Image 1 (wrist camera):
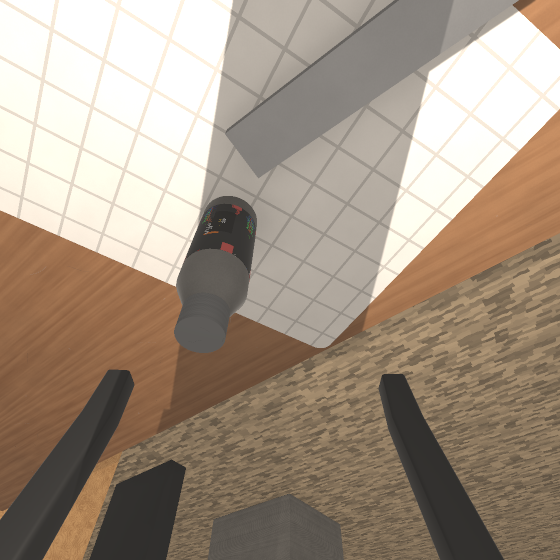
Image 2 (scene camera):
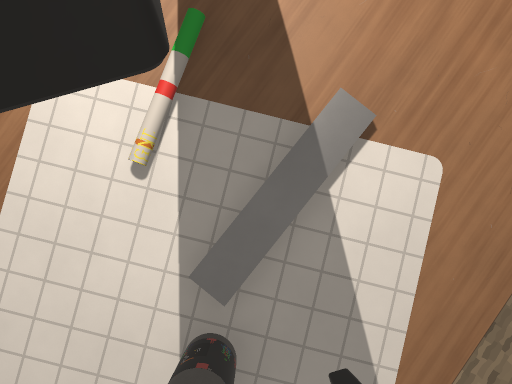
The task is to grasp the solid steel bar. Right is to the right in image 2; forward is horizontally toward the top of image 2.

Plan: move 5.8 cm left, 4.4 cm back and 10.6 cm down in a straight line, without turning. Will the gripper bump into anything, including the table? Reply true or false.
true
